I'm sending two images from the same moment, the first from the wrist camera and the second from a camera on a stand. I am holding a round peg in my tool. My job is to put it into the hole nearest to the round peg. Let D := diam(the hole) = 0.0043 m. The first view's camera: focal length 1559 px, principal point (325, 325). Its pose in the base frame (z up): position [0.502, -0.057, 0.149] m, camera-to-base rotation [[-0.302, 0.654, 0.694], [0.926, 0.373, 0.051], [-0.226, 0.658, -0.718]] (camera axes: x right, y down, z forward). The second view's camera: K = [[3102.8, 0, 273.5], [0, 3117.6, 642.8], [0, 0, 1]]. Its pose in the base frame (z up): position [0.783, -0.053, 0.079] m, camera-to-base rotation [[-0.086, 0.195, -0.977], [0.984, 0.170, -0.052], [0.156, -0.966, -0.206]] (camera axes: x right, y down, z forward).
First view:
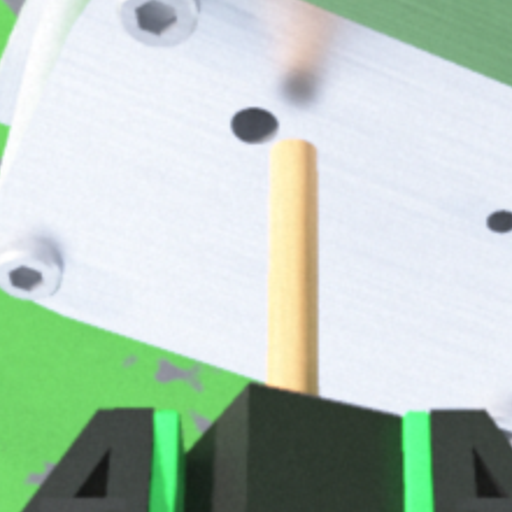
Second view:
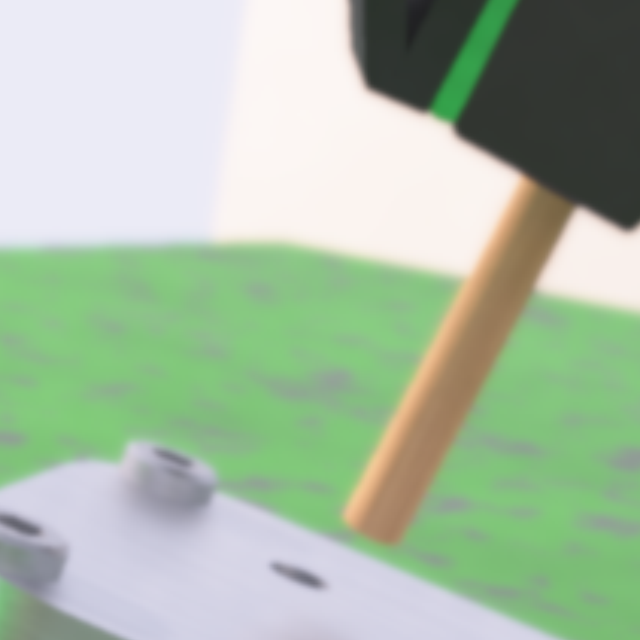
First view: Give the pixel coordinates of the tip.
(294, 153)
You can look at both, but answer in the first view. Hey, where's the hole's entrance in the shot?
(254, 126)
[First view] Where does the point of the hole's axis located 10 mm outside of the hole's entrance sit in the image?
(247, 205)
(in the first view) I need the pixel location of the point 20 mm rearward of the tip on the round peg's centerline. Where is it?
(293, 357)
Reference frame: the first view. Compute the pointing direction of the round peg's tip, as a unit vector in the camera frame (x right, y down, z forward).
[-0.01, -0.86, 0.52]
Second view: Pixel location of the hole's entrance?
(300, 576)
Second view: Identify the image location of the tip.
(372, 528)
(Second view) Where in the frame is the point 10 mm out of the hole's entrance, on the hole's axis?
(356, 433)
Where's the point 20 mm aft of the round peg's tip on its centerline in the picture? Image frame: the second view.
(512, 261)
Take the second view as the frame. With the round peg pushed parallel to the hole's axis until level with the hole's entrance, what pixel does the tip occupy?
(348, 588)
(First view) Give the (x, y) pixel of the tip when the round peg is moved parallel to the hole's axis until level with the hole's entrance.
(296, 119)
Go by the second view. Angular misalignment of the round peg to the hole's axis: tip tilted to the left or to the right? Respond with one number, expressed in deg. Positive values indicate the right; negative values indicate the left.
-5
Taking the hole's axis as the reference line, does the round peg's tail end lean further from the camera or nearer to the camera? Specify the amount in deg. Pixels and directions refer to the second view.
10° nearer
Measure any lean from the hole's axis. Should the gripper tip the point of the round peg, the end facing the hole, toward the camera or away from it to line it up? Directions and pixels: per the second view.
Toward the camera
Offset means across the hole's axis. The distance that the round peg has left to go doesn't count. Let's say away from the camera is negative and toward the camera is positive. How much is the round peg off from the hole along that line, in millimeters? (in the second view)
-1.9 mm
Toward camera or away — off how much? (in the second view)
1.9 mm away from the camera.
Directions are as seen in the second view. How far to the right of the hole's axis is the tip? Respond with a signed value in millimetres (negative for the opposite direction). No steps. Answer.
3.2
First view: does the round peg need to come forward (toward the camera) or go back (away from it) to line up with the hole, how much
back, 1.1 mm
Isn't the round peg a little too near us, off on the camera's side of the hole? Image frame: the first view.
Yes
